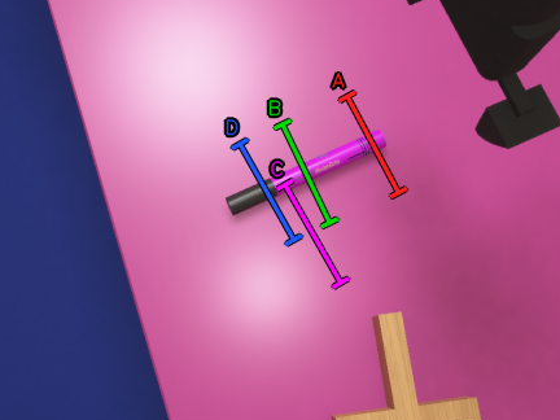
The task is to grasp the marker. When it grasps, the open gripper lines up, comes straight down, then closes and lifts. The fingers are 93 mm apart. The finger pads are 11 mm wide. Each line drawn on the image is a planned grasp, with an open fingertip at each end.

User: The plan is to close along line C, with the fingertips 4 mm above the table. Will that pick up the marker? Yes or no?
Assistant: No
